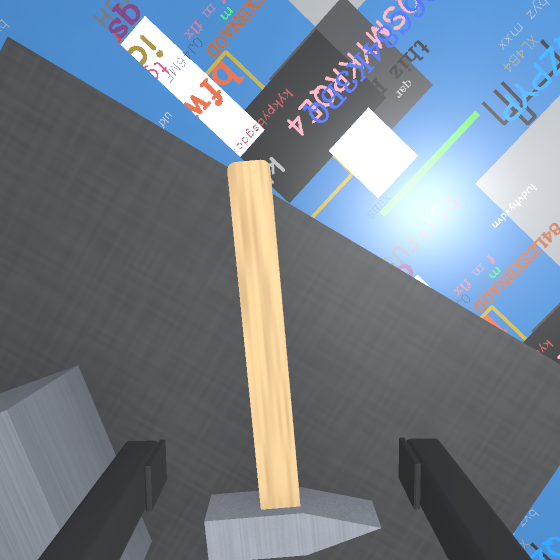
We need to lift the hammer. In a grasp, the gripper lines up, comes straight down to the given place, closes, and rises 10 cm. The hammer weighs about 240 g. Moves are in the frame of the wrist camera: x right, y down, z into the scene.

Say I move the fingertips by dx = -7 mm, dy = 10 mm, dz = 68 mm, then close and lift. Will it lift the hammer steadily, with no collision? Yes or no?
Yes

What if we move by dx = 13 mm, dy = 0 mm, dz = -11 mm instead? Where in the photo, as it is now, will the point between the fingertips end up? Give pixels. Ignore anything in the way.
[325, 474]

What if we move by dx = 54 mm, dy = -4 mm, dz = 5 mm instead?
[445, 441]

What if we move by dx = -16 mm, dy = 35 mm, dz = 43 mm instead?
[244, 497]

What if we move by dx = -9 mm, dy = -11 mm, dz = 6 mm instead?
[256, 418]
